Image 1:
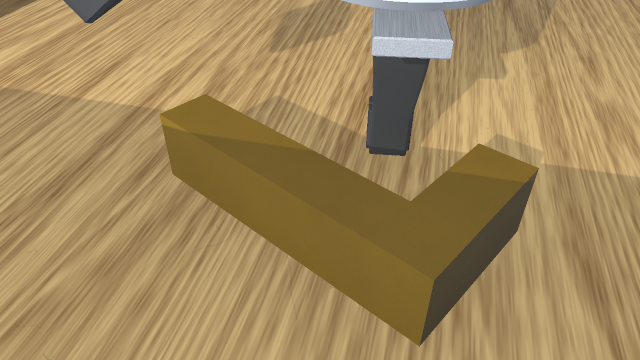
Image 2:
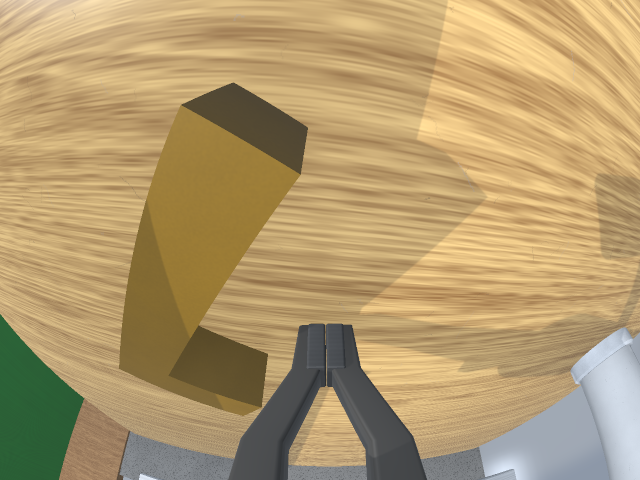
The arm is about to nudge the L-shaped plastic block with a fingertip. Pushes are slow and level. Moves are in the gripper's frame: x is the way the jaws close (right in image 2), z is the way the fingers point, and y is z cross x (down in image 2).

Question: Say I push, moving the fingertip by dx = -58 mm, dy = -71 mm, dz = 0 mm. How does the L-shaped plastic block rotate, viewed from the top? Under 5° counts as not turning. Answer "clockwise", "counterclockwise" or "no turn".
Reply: counterclockwise
